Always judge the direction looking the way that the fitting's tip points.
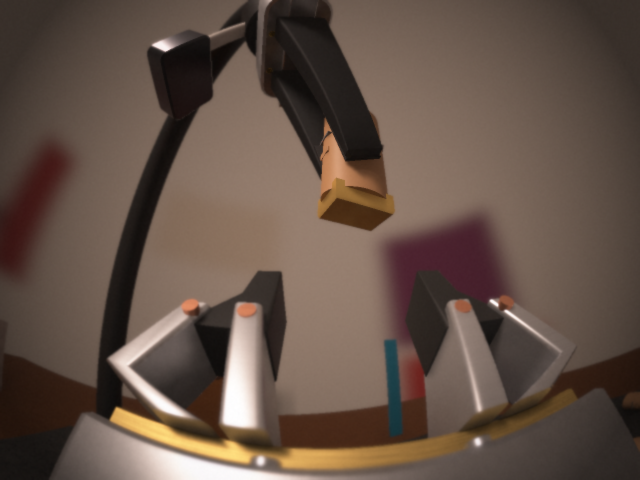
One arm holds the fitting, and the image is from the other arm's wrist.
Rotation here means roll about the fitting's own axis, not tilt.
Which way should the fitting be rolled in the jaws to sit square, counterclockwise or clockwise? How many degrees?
12° clockwise
